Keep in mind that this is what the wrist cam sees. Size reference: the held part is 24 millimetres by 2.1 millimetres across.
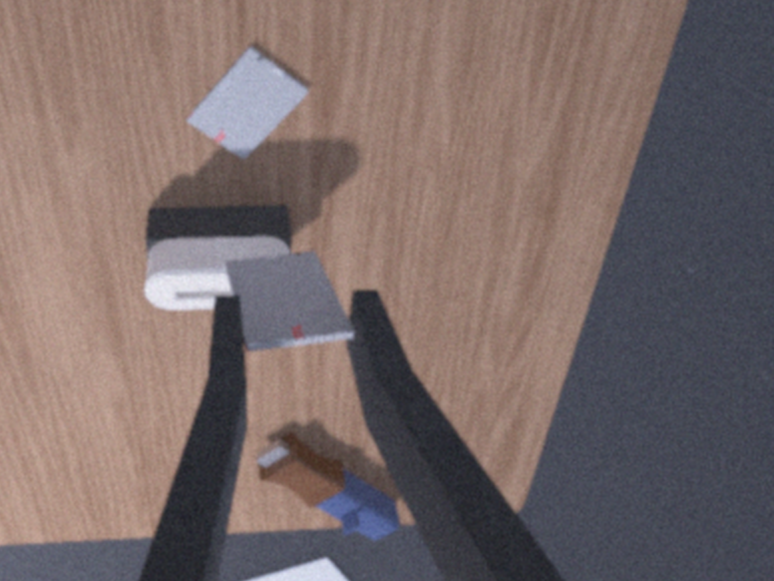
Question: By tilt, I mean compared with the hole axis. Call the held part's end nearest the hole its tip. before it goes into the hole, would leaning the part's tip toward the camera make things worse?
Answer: no
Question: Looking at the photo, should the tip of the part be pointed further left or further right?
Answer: It should be pointed further right.
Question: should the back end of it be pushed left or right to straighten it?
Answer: left
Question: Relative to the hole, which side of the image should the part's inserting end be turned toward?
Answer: Right
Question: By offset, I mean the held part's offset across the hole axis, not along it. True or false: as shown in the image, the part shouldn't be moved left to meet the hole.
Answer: False
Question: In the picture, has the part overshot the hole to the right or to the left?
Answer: It has overshot to the right.
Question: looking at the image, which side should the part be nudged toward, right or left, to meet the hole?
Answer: left
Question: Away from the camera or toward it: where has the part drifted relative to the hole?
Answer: Toward it
